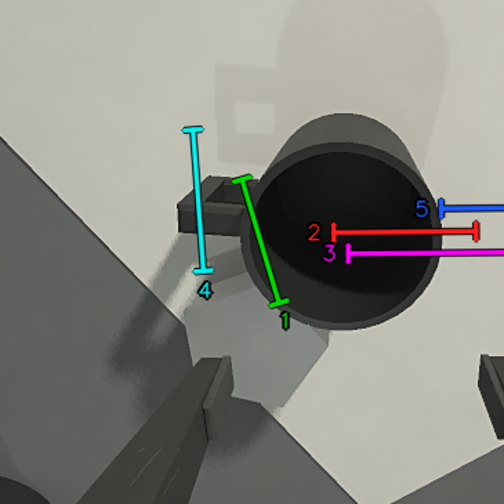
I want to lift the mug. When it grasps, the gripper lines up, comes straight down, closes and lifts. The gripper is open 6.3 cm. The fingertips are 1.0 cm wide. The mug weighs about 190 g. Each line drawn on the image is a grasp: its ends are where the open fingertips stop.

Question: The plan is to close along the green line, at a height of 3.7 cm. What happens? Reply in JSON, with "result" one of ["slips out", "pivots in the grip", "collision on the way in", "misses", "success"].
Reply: {"result": "success"}
